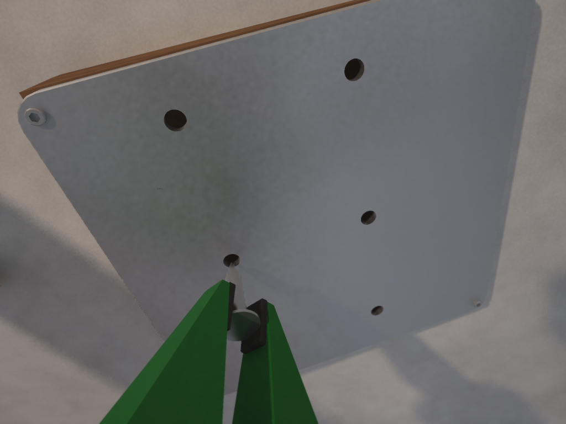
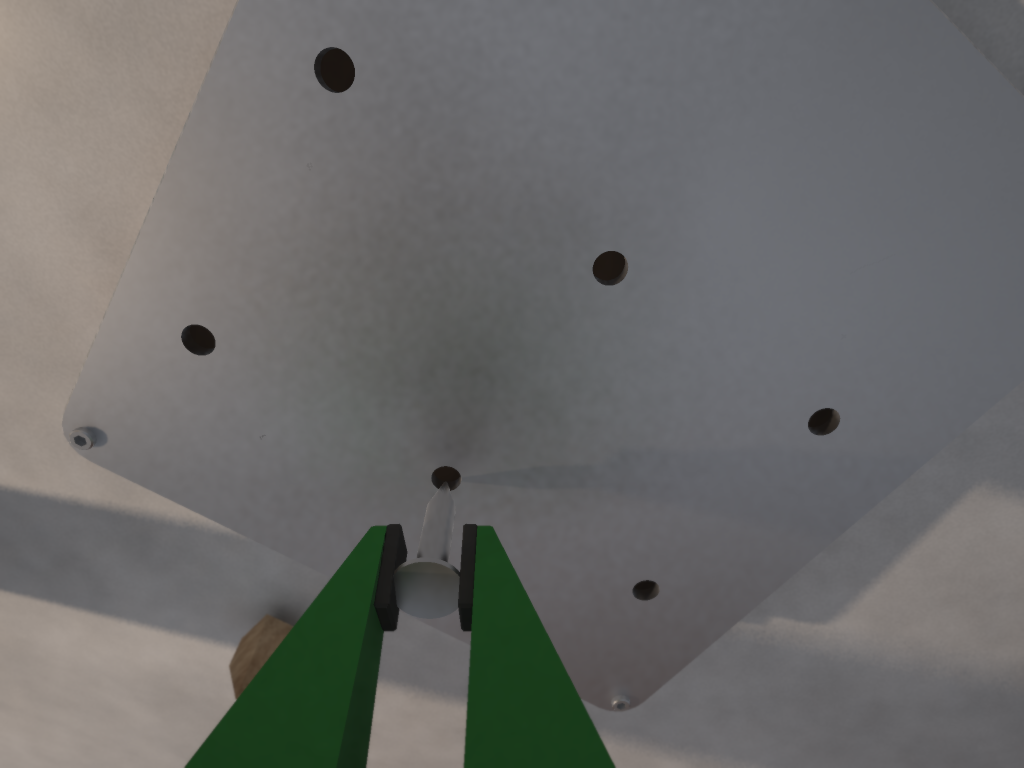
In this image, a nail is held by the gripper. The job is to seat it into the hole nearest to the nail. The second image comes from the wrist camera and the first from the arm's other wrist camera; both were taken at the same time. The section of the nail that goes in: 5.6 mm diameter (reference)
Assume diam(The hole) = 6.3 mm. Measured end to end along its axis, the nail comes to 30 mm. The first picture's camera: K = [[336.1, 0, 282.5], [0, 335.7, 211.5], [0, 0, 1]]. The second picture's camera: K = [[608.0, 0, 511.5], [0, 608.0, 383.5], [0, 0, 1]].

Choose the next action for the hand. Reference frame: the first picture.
It's lined up and straight, so slide it straight in.
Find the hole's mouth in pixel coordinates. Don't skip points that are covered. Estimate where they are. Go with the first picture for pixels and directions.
[231, 260]
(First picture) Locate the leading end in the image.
[231, 263]
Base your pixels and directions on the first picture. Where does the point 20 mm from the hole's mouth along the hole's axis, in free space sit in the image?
[237, 299]
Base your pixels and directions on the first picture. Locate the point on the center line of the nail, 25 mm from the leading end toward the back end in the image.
[238, 314]
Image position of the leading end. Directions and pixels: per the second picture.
[445, 483]
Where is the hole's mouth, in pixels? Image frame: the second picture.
[446, 478]
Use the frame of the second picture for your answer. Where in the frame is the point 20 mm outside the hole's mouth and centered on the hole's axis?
[435, 543]
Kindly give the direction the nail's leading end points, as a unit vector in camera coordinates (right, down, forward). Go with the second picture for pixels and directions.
[0.00, -0.44, 0.90]
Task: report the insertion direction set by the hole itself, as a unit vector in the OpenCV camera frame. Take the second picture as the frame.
[0.00, -0.44, 0.90]
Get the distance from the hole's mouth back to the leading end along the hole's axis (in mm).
1 mm
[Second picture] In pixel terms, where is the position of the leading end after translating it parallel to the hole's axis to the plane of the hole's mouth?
[446, 479]
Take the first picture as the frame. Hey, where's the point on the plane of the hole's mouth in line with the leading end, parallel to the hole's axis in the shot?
[231, 261]
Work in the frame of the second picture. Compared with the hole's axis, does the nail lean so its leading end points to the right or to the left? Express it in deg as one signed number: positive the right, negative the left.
0.1
